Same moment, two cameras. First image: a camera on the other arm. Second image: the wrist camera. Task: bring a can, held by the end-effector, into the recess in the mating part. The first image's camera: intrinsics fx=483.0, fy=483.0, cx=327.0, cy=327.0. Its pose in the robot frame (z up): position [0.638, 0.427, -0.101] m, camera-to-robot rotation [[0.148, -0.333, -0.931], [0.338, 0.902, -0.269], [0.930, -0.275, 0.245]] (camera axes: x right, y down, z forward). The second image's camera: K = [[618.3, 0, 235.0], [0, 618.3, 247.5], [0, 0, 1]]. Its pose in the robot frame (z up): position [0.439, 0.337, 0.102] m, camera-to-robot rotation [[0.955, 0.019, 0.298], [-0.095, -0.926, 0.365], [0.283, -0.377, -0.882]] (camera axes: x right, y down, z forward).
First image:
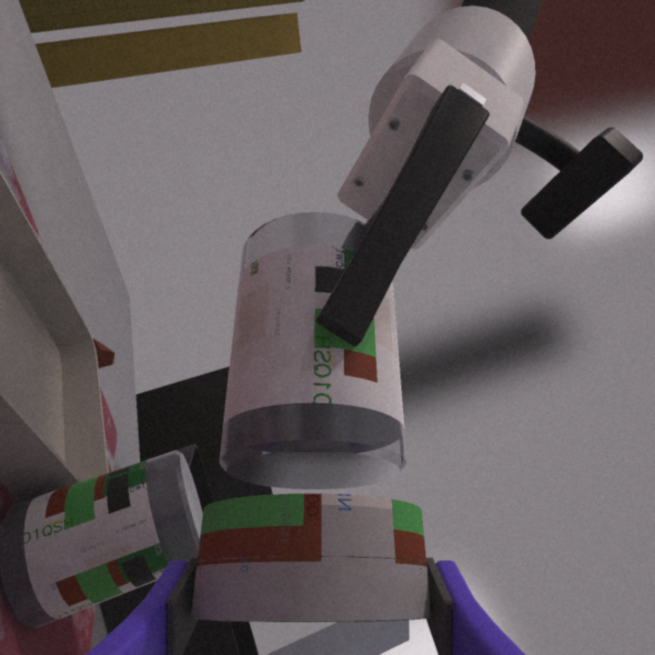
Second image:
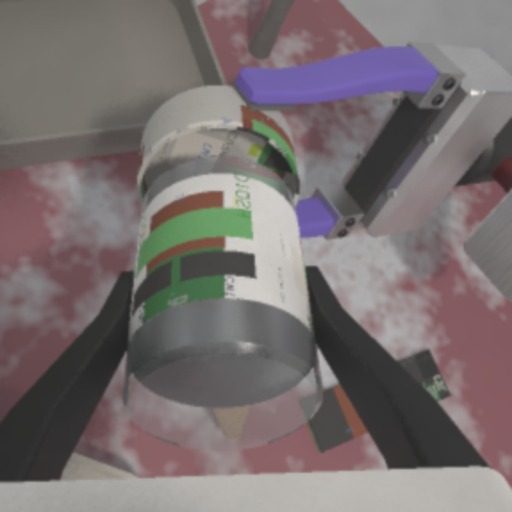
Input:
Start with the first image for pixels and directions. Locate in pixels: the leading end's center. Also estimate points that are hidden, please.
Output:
(313, 473)

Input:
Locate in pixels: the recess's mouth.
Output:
(313, 513)

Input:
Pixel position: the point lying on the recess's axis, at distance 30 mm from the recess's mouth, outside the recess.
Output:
(314, 407)

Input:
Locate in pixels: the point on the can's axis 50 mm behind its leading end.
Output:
(315, 319)

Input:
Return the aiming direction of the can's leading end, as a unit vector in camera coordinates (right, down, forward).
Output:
[0.00, 0.87, -0.48]

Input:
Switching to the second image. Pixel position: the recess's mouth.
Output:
(218, 192)

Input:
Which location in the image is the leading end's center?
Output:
(218, 213)

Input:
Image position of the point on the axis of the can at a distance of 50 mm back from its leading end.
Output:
(221, 330)

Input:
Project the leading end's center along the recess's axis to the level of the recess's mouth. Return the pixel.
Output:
(218, 192)

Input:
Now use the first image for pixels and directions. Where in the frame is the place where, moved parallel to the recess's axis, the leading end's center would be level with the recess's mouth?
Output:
(312, 513)
